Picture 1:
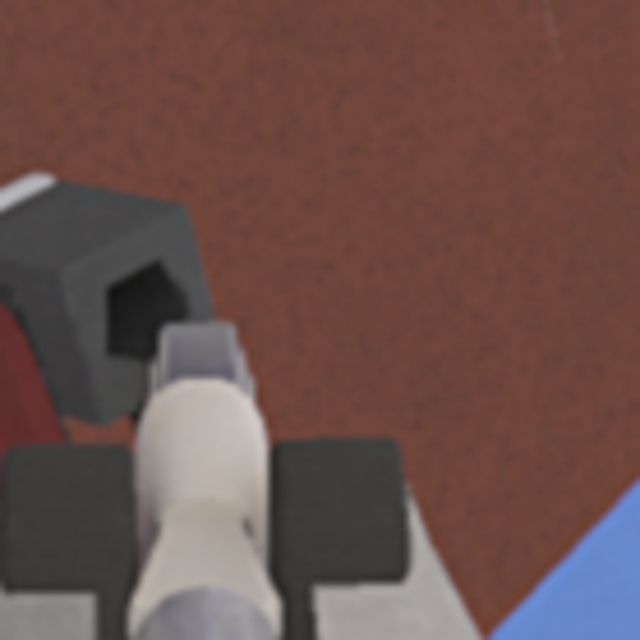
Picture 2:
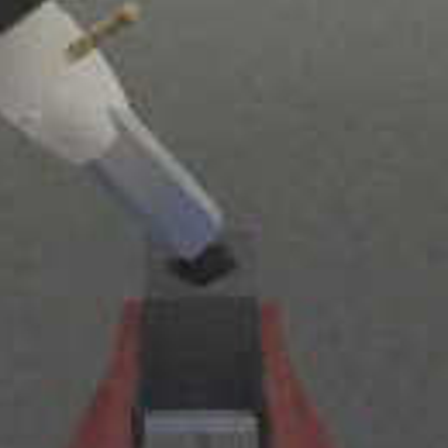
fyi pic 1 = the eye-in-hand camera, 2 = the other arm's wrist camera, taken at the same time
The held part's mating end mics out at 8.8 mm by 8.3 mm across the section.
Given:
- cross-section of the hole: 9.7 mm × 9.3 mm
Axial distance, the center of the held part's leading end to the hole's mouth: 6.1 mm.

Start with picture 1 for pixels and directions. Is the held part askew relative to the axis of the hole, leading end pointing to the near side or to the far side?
far side

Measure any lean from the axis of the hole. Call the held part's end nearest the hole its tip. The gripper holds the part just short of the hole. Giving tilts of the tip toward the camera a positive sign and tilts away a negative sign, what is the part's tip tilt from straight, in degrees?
-36°

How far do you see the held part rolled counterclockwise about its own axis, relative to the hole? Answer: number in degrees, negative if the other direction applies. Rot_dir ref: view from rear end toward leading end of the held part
-13

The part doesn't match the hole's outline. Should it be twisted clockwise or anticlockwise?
anticlockwise

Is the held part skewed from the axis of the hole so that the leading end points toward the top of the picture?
yes

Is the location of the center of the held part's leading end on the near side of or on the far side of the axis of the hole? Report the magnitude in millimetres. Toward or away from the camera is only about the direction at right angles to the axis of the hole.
1.8 mm to the far side

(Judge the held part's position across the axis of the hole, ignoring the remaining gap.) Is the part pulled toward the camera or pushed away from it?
pushed

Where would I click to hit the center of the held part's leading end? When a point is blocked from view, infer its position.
(199, 363)

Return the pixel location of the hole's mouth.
(147, 316)

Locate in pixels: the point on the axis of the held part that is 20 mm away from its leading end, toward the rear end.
(201, 452)

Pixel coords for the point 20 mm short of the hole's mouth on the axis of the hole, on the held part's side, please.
(305, 358)

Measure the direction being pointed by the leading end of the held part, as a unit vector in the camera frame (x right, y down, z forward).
[-0.04, -0.31, 0.95]

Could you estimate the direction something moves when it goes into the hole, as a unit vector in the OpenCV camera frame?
[-0.67, -0.16, 0.73]

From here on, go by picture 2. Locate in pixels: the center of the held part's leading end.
(199, 237)

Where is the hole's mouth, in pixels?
(200, 260)

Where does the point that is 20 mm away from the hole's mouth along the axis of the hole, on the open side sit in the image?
(200, 126)

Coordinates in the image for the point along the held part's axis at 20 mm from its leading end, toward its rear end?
(91, 122)

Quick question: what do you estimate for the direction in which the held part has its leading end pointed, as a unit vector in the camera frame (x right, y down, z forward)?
[0.63, 0.71, 0.30]

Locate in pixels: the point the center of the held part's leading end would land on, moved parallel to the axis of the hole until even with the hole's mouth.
(199, 276)

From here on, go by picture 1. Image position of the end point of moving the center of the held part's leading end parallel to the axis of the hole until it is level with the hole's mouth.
(154, 350)
